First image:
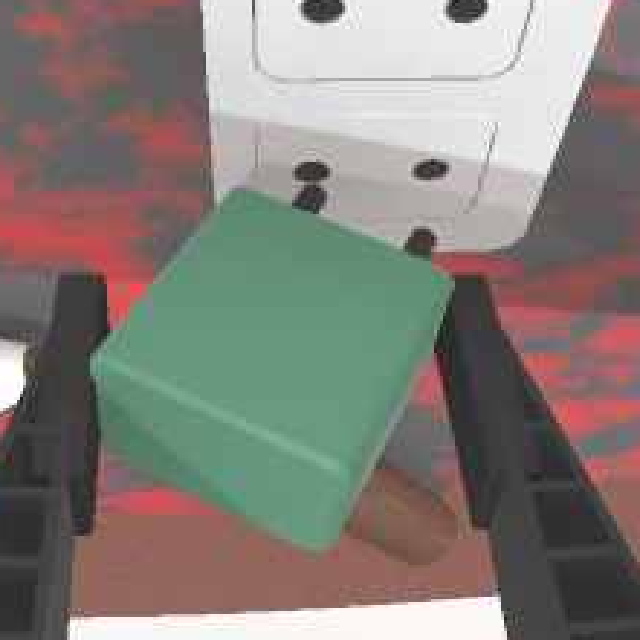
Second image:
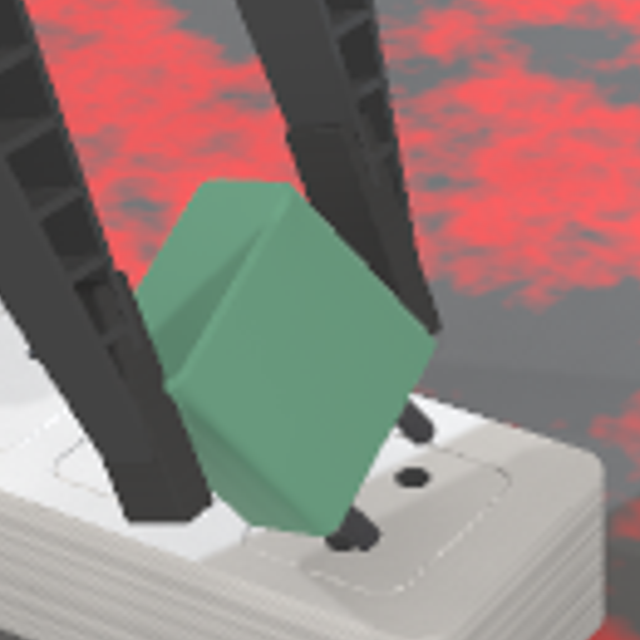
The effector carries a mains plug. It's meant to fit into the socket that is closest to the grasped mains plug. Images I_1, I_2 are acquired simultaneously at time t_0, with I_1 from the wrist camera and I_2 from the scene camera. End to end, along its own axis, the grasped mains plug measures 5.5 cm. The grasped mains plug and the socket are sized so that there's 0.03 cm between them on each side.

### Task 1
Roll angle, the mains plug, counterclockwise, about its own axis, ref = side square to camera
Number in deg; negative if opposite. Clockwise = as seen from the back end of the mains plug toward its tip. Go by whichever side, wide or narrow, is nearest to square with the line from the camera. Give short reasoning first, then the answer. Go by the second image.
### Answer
Across its tip, its midline runs from [363, 552] to [431, 425]
Square to the camera, that would run from [344, 542] to [452, 434]
So it's rolled about 25° counterclockwise
Final answer: 25
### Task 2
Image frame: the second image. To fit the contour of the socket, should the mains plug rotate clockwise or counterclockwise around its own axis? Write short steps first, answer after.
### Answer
Across its tip, its midline runs from [363, 552] to [431, 425]
Matched to the socket, that would run from [366, 552] to [429, 424]
So it's rolled about 3° clockwise
Final answer: counterclockwise
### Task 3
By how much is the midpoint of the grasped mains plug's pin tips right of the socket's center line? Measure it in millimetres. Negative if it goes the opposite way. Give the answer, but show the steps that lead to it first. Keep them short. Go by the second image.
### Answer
Tip at [398, 487], socket at [379, 508]
Gap along the axis ≈ 5.6 mm
Pushed straight in, it lands at [399, 517]
Its miss has a component of 20.1 px right
Scale that way ≈ 6.51 px/mm
Offset = 20.1 / 6.51 = 3.1 mm
Final answer: 3.1
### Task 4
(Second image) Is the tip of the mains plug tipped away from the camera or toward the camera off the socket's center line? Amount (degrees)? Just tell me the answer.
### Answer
away, 13 degrees
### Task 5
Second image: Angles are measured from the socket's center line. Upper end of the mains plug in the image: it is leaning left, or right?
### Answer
left
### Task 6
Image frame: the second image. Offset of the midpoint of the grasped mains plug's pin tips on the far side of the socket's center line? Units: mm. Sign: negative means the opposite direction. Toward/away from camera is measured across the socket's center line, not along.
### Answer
-2.7
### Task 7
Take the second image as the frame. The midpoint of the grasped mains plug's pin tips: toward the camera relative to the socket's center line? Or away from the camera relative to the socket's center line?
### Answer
toward
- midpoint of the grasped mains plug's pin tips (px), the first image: [370, 214]
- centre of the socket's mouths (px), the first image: [371, 171]
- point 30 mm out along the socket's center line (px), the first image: [388, 342]
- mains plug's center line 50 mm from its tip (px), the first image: [226, 434]
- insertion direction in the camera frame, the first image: [0.00, -0.87, 0.49]
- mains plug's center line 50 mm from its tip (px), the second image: [208, 297]
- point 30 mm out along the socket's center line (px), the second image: [369, 344]
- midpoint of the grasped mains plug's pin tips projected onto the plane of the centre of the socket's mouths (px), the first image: [367, 185]
